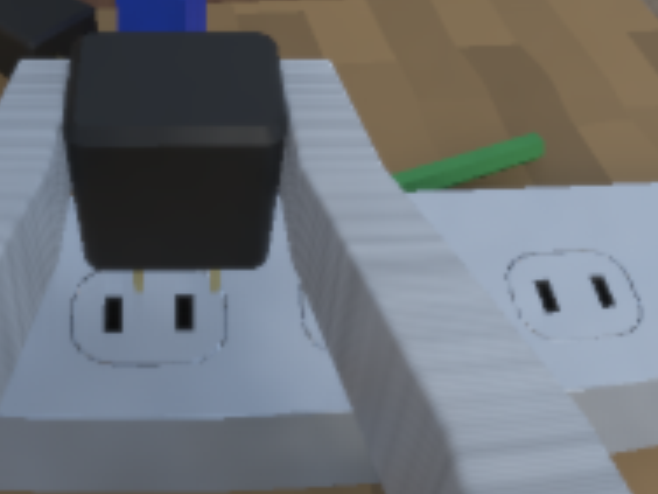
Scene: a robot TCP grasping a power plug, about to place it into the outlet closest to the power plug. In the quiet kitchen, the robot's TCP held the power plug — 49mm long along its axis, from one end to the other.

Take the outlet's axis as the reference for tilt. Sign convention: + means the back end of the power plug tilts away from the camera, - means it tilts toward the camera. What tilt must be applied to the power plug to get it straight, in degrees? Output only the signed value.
+9

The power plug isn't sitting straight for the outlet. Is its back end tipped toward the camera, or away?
Toward

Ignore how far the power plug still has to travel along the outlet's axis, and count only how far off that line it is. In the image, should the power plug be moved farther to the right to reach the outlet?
No

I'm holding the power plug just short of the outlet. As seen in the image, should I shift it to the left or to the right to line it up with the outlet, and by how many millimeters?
To the left, 4.9 mm
